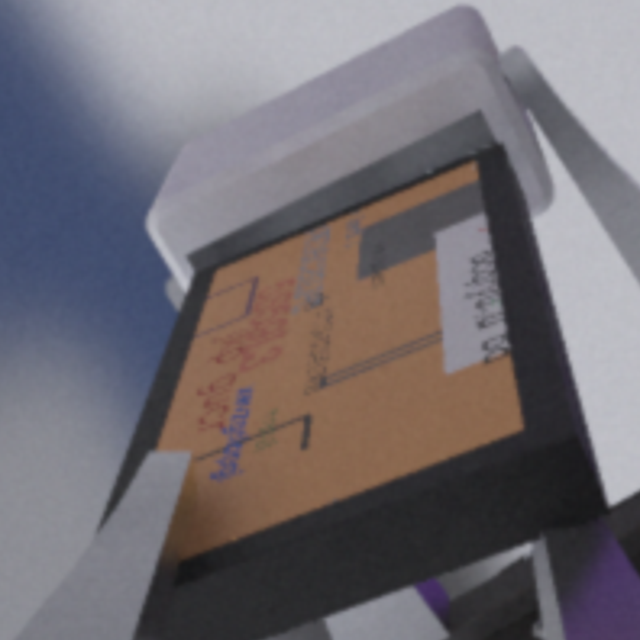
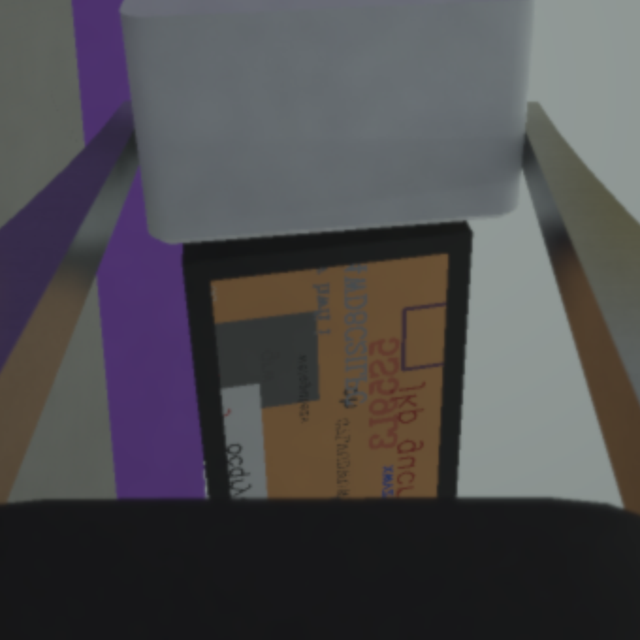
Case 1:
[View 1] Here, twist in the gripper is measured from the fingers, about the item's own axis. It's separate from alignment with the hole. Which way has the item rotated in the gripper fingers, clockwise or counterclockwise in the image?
Counterclockwise

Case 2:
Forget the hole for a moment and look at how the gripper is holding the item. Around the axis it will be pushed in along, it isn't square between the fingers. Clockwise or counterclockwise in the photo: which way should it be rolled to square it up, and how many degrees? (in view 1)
clockwise, 24 degrees

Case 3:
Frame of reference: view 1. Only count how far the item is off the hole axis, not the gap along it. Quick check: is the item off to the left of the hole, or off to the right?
It's off to the right.

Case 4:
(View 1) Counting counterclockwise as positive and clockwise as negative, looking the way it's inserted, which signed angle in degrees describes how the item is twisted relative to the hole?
-3°

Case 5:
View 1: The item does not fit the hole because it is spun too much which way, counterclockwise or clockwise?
clockwise

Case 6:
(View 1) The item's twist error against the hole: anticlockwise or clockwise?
The twist error is clockwise.

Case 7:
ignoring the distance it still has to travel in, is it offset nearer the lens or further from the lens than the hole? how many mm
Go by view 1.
further from the lens, 1.1 mm
